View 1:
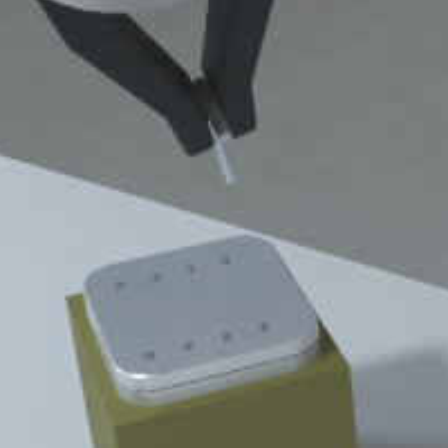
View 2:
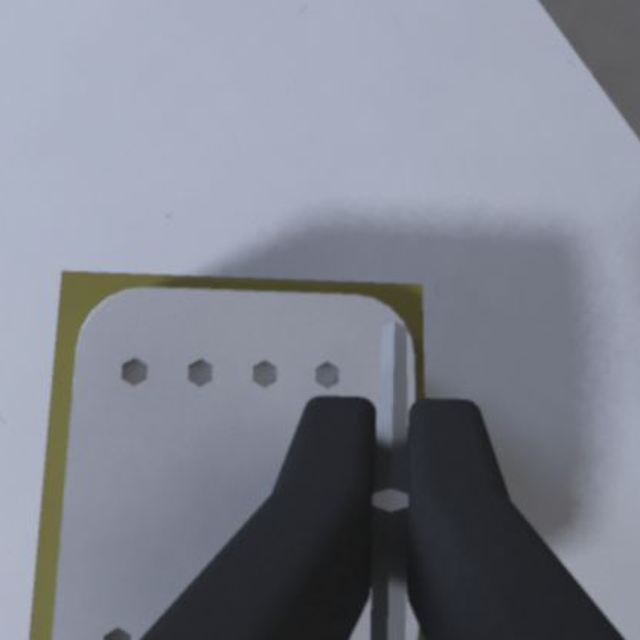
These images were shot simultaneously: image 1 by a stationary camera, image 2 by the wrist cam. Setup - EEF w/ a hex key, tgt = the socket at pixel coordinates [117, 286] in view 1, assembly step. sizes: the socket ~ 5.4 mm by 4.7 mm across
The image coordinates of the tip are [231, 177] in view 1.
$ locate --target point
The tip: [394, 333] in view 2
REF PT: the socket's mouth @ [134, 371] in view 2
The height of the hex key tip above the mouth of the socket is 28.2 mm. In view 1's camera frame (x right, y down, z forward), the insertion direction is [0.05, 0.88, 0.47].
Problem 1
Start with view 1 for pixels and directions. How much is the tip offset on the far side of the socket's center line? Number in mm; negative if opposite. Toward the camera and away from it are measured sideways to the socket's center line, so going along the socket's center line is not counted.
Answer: +11.2
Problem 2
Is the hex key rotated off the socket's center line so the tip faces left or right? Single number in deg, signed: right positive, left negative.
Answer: +7
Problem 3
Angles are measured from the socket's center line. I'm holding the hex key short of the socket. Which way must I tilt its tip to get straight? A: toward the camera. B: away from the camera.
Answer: A
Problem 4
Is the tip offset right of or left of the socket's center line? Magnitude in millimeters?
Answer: right, 42.2 mm
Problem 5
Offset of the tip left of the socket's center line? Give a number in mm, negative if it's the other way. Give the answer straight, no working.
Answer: -42.2
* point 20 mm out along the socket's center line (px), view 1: [109, 233]
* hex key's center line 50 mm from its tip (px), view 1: [205, 98]
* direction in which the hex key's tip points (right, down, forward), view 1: [0.05, 0.47, 0.88]
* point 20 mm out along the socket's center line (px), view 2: [134, 358]
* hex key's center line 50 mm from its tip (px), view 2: [390, 490]
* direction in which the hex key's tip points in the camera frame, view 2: [0.02, -0.23, 0.97]
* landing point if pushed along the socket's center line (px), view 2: [361, 354]
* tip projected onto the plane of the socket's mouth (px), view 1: [241, 251]
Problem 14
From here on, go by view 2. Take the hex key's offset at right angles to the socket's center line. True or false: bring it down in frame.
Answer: True
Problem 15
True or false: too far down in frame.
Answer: False
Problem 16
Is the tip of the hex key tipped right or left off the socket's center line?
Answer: right
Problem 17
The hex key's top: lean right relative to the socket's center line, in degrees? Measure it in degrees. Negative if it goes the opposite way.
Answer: -12
